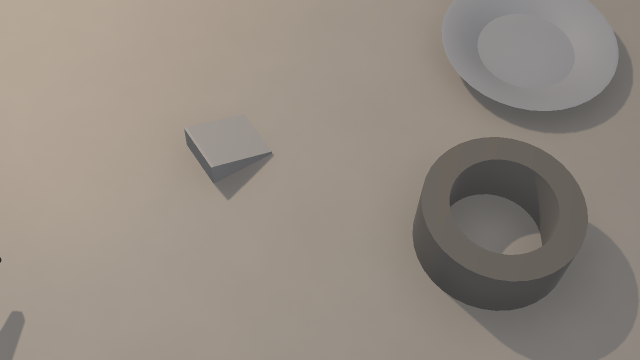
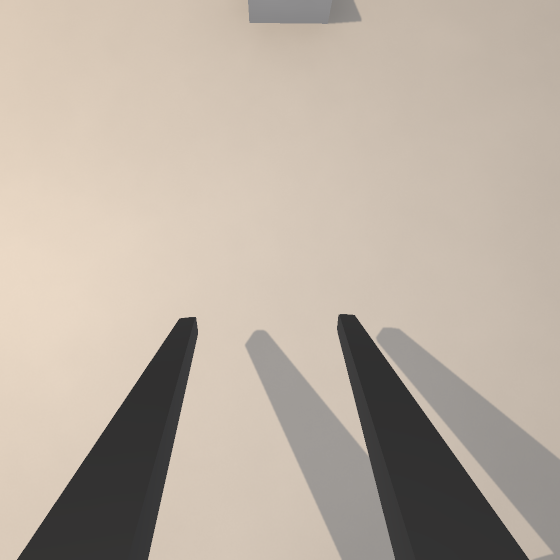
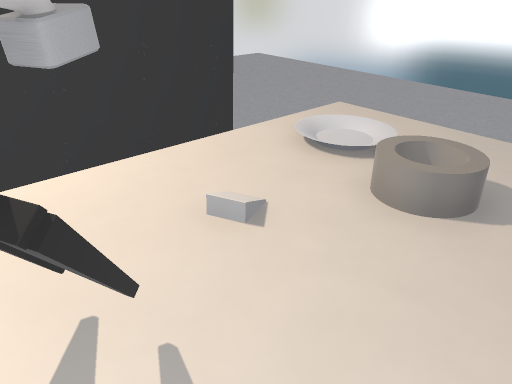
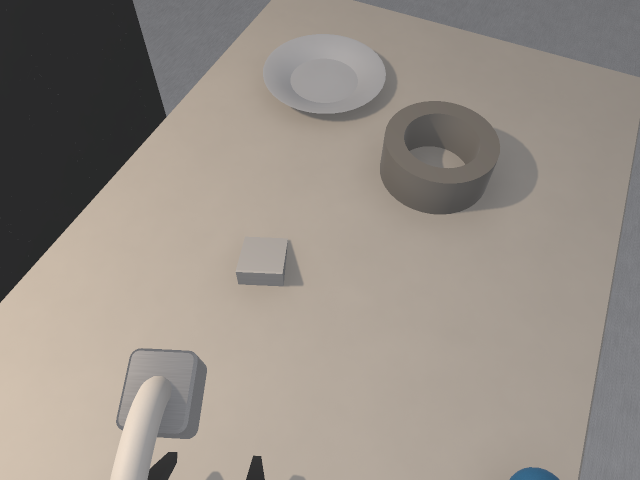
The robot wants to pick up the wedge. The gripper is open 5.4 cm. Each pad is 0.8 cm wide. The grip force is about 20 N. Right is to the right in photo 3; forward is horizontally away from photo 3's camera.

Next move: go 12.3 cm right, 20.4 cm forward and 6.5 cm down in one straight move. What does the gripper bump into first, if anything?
The table
